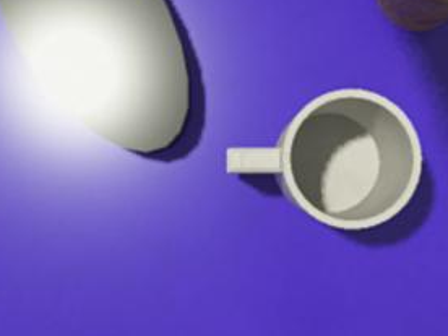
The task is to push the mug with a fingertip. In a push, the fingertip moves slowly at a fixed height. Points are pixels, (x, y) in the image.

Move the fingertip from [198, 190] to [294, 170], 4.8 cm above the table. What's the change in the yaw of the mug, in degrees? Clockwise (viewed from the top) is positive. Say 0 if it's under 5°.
0
